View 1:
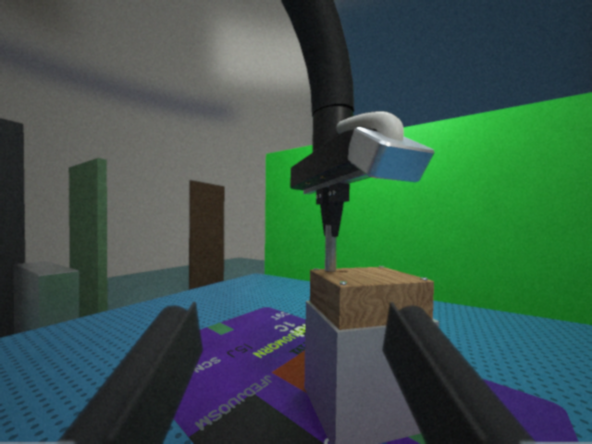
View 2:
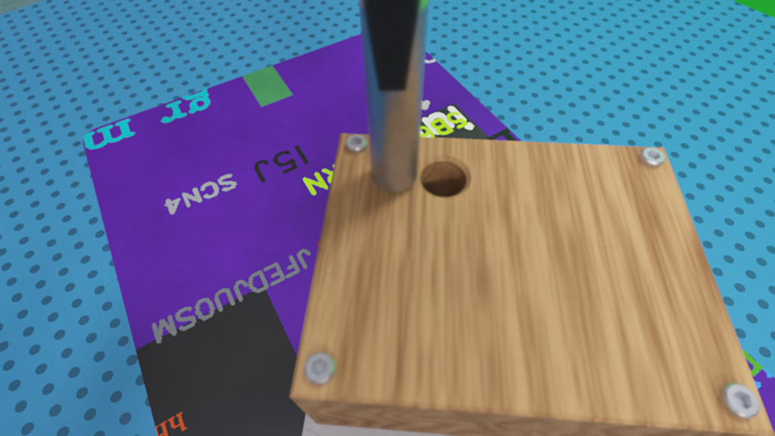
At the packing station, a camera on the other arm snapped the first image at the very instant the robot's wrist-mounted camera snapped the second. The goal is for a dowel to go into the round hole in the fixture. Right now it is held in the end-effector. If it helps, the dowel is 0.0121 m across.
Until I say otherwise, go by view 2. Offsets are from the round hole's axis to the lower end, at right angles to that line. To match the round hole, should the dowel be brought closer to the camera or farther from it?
Farther

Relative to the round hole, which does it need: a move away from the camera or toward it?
away

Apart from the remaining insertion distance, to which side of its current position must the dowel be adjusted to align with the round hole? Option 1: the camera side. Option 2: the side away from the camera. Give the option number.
2

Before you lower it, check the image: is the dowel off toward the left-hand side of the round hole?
Yes
